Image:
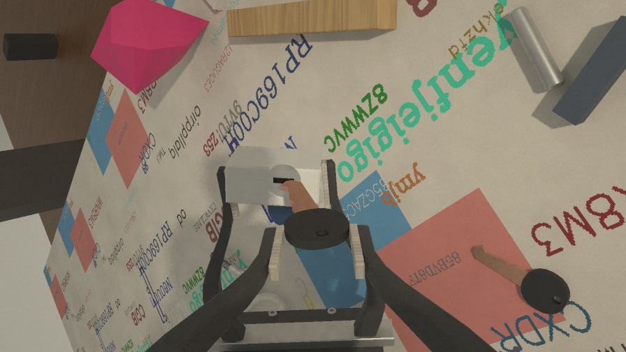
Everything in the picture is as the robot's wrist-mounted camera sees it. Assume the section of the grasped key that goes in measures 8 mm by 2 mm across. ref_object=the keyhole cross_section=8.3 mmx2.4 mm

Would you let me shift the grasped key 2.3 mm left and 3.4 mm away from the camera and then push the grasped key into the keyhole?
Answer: Not yet. Tilt the grasped key's tail end 19 deg left, pivoting on its tip. Twist it 7 deg clockwise, as seen from its tail end. Then make that move, and slide it straight in.
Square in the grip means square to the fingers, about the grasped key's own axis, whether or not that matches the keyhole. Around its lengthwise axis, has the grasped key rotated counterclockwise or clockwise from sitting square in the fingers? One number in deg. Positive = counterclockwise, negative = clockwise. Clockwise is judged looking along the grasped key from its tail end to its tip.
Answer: 2
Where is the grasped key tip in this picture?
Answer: [289, 182]
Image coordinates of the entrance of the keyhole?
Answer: [283, 180]
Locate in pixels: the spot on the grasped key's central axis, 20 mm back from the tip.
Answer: [302, 205]
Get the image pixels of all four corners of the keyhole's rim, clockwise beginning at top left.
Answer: [273, 177], [294, 178], [293, 184], [273, 182]
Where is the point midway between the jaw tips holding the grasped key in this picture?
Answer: [316, 230]
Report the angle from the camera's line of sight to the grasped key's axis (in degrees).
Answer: 27
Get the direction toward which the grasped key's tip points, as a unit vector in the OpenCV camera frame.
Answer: [-0.28, -0.37, 0.88]
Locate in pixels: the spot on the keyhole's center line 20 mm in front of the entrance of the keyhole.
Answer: [278, 199]
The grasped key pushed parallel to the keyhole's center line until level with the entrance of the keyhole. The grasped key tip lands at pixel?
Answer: [291, 174]
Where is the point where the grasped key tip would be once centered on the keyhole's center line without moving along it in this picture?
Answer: [281, 189]
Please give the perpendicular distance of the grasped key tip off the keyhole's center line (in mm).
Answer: 4.1
